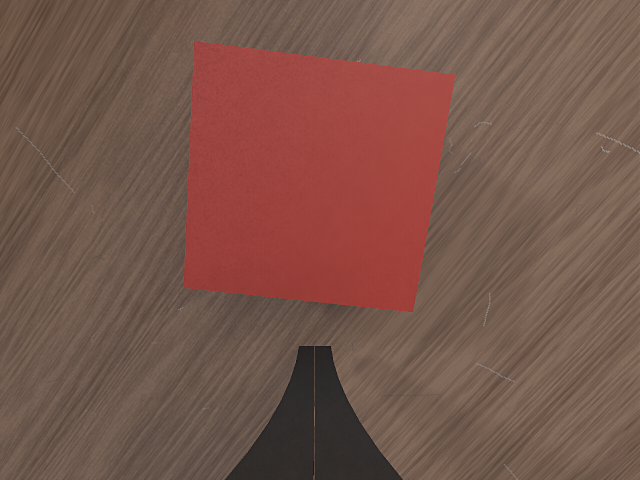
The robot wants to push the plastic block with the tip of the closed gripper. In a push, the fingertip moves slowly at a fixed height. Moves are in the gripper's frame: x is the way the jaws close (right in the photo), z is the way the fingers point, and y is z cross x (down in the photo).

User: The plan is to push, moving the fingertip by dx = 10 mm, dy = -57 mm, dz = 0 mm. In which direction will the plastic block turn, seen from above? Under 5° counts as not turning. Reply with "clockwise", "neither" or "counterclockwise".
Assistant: counterclockwise

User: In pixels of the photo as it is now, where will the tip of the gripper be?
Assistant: (343, 210)

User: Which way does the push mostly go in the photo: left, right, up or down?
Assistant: up

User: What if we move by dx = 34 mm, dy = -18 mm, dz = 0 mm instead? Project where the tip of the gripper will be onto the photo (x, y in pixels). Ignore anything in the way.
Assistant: (402, 310)

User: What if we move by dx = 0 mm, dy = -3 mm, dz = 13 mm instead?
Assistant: (315, 331)

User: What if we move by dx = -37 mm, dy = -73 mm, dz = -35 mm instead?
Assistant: (177, 167)

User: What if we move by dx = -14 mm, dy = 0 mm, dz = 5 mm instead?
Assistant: (281, 345)

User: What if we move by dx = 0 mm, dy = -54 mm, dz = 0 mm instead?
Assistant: (315, 219)

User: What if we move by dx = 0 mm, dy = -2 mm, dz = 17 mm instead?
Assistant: (315, 328)

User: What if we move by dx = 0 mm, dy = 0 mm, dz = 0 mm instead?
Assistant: (314, 351)
